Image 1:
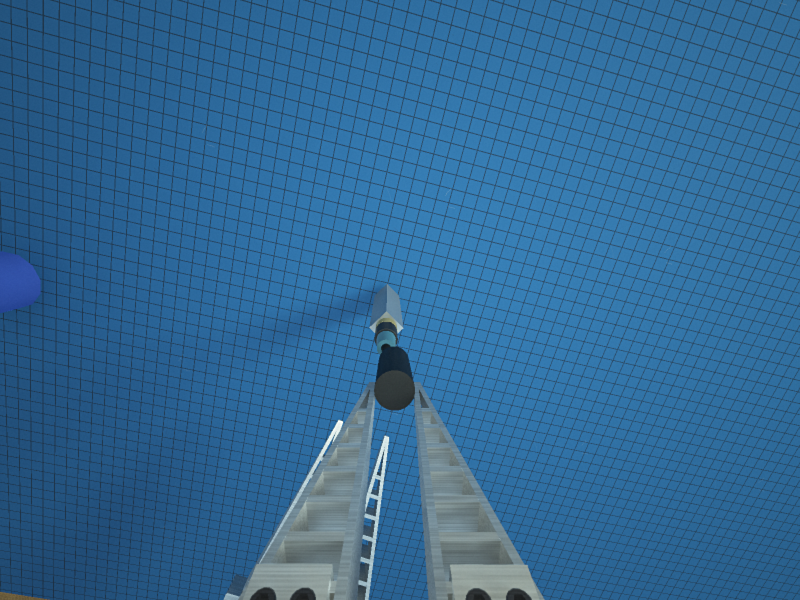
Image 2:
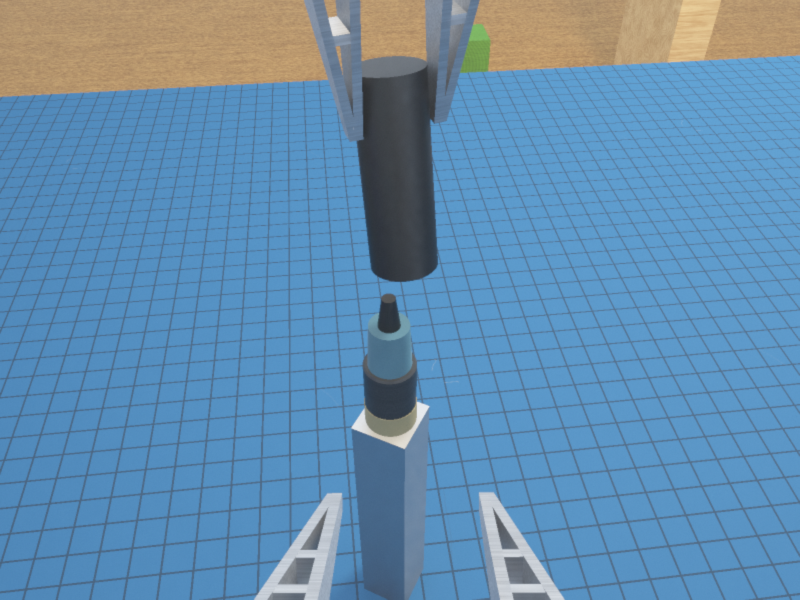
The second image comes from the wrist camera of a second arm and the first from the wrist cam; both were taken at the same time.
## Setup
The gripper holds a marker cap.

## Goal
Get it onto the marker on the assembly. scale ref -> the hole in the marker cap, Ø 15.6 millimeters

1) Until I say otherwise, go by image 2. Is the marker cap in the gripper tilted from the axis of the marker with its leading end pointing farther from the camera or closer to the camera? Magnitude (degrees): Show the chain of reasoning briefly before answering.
If it were straight, the marker cap would be seen about 51° from end-on
It's seen about 60° from end-on
Its tail end leans 60 - 51 = 9° farther from the camera, so its leading end points closer to the camera
So: 9 deg closer

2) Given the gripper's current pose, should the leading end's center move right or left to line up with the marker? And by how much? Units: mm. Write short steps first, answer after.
Leading end at (404, 265), marker at (388, 298)
Gap along the axis ≈ 10.8 mm
Pushed straight on, it lands at (404, 293)
Its miss has a component of 16.0 px right
Scale that way ≈ 3.41 px/mm
Offset = 16.0 / 3.41 = 4.7 mm
So: 4.7 mm left

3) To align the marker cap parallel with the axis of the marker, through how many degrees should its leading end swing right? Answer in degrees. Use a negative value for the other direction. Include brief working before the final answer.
Leading end at (404, 265)
50 mm back along its center line: (389, 89)
If it were straight, that would be at (404, 101)
The difference has a component of 14.5 px left
At about 4.13 px/mm, that's 14.5 / 4.13 = 3.5 mm
Its tail end leans asin(3.5 / 50) = 4° that way, so its leading end points right
So: -4

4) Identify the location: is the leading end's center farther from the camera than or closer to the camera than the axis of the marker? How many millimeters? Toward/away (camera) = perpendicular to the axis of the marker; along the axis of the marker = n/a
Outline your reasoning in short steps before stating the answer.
Image 2: leading end at (404, 265), marker at (388, 298)
Image 1: leading end at (393, 361), marker at (385, 354)
Let g be the gap along the axis, d the offset away from image 2's camera, and s the offset to the right in image 2
s ≈ 4.7 mm
In image 2 it looks 9.3 mm out along the axis: 0.74 g + 0.67 d - 0.01 s = 9.3
In image 1 it looks 3.9 mm out along the axis: 0.4 g - 0.87 d + 0.29 s = 3.9
Solving: g = 10.8 mm, d = 2.0 mm
So: 2.0 mm farther
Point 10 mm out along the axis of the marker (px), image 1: (385, 361)
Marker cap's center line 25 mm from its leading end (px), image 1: (394, 372)
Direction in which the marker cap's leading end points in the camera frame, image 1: [0.00, -0.05, 1.00]
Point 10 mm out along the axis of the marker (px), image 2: (388, 271)
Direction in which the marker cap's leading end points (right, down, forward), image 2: [0.07, 0.84, 0.54]
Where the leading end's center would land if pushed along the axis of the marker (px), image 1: (393, 354)

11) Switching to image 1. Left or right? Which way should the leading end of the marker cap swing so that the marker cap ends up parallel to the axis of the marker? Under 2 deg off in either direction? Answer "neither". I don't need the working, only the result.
neither
